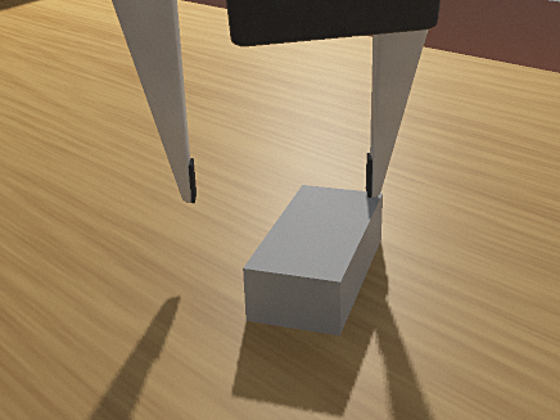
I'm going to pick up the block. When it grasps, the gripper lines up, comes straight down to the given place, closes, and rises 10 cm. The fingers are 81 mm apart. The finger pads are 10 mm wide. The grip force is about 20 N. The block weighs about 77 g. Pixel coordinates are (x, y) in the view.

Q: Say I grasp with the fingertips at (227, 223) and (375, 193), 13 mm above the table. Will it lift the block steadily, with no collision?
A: No.
